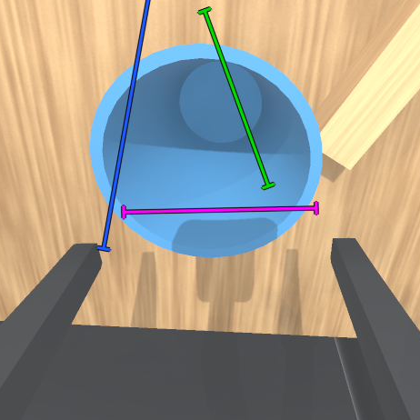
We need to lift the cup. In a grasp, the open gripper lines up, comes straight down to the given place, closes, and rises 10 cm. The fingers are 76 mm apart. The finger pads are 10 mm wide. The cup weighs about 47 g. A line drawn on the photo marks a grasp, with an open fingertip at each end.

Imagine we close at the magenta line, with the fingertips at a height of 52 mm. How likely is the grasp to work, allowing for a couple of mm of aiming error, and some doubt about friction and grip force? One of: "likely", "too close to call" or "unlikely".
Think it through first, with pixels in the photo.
Open fingertips: (123, 212) and (316, 208)
Way in: clear.
The fingers overlap it by 24 mm from their tips.
They meet a corner or a slope.
That's too steep for friction to hold.
Answer: unlikely
